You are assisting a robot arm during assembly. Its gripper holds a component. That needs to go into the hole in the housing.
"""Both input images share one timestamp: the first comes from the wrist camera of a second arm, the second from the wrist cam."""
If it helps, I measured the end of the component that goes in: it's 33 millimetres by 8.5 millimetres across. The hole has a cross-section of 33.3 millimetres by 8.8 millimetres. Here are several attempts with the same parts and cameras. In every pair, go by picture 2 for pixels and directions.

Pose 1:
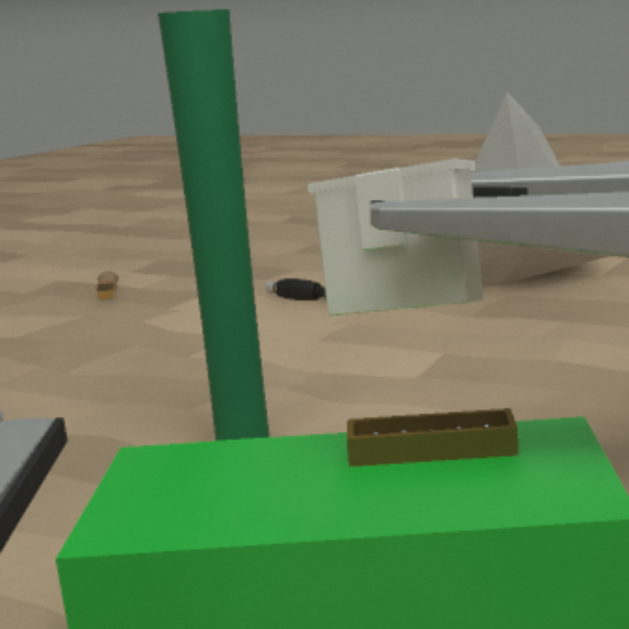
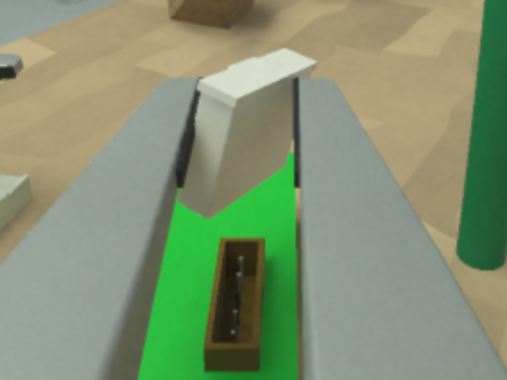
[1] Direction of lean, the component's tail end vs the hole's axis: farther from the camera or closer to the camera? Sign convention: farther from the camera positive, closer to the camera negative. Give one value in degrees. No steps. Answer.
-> 1
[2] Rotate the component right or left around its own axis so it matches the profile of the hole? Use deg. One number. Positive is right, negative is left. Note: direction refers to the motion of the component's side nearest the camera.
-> 30
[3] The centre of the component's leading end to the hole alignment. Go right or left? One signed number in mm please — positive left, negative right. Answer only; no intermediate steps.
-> 0.4
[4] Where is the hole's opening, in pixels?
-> [237, 287]
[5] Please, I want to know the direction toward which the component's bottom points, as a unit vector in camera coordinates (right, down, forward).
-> [-0.24, 0.92, 0.31]

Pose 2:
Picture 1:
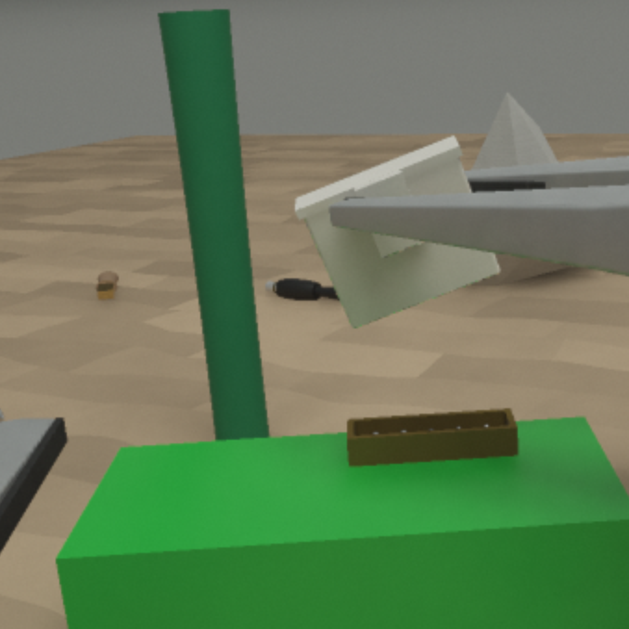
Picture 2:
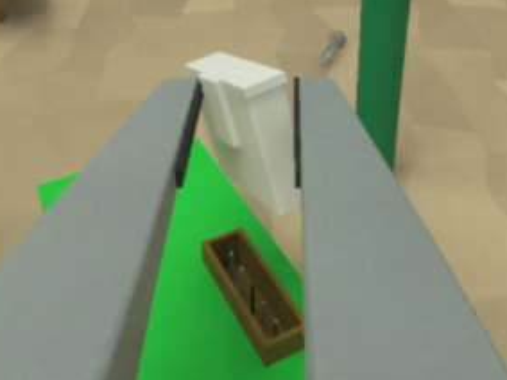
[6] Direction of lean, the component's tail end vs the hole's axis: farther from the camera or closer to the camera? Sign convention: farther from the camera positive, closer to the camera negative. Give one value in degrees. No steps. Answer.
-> 13
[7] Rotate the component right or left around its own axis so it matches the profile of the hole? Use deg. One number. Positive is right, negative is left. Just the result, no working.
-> -1
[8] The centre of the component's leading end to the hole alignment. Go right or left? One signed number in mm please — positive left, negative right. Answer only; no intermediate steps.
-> 3.3
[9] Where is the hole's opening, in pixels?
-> [252, 280]
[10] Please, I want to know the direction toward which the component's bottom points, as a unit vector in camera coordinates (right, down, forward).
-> [0.25, 0.94, 0.24]
